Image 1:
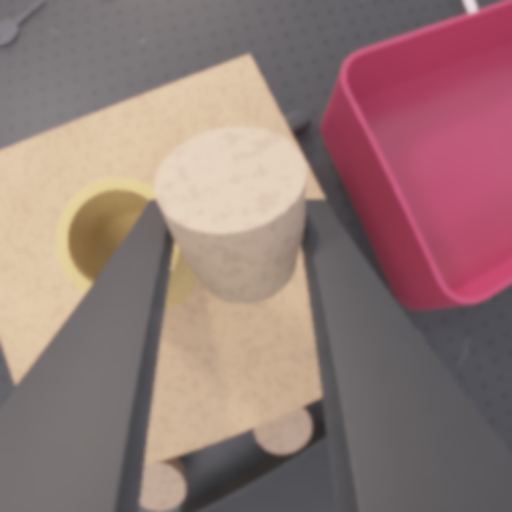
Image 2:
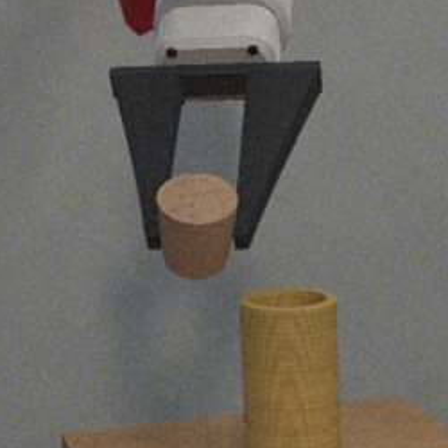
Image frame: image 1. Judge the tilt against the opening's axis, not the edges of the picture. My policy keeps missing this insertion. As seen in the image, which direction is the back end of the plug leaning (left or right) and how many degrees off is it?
Left, 7 degrees
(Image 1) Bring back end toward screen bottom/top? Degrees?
Toward screen bottom, 29°
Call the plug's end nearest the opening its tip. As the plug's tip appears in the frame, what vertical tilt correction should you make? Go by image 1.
Tip tilted up
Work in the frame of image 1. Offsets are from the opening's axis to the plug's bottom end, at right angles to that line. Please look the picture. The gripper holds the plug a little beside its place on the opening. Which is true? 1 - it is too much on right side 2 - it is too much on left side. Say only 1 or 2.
1
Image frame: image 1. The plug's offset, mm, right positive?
35.5 mm
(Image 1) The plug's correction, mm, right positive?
-35.5 mm
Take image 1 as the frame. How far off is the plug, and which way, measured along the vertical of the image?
7.2 mm toward the bottom
